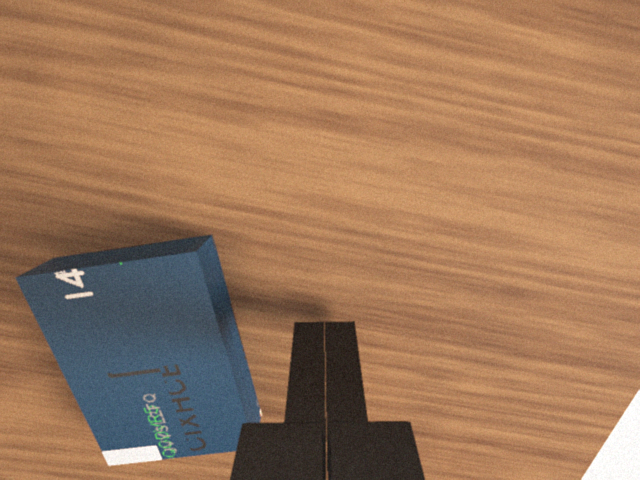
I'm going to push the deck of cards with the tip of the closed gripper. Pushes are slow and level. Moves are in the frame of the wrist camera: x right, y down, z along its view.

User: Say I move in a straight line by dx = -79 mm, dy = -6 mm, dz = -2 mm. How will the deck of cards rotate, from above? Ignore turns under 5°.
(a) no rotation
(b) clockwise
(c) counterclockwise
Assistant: c
